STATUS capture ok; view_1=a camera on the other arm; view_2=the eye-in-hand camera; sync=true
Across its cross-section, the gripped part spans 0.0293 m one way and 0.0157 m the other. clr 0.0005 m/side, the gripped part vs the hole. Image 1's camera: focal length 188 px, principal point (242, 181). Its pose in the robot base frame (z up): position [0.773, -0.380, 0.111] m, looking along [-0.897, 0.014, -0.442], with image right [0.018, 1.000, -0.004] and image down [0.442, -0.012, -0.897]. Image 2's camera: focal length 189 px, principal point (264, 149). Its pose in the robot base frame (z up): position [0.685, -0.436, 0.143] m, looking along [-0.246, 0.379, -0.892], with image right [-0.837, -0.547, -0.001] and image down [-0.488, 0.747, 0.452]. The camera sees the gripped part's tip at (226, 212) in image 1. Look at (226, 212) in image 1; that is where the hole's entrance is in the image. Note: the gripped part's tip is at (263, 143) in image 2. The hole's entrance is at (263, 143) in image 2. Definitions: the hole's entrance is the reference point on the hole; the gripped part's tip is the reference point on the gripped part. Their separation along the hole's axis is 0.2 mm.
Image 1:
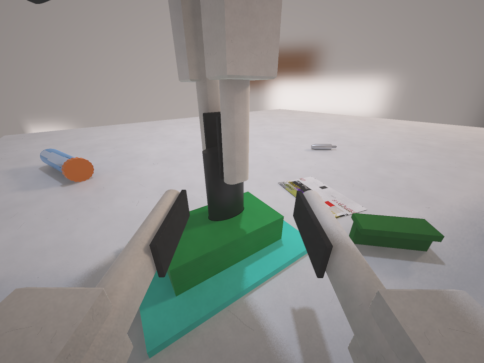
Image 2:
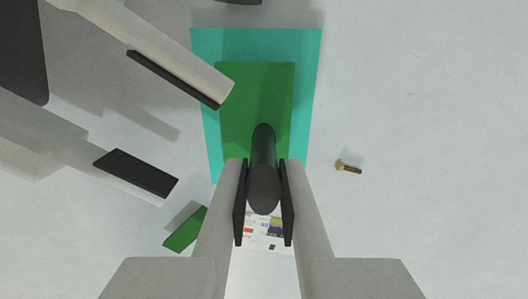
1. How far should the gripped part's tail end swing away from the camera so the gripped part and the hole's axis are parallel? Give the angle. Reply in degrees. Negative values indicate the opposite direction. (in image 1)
0
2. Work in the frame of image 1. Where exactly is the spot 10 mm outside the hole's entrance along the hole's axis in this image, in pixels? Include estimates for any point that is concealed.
(226, 201)
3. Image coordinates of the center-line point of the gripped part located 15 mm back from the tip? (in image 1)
(226, 195)
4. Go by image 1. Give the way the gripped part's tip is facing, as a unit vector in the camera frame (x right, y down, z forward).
[0.00, 0.90, 0.44]
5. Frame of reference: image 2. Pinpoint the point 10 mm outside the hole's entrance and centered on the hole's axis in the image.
(263, 150)
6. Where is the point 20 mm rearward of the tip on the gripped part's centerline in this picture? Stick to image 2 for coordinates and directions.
(263, 158)
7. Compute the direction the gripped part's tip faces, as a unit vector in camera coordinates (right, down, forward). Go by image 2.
[0.00, -0.45, 0.89]
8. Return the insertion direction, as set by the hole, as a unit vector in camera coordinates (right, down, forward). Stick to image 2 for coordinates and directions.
[0.00, -0.45, 0.89]
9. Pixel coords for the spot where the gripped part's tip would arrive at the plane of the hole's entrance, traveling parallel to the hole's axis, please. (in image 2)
(263, 143)
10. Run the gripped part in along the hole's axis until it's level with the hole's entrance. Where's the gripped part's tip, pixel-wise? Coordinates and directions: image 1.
(226, 212)
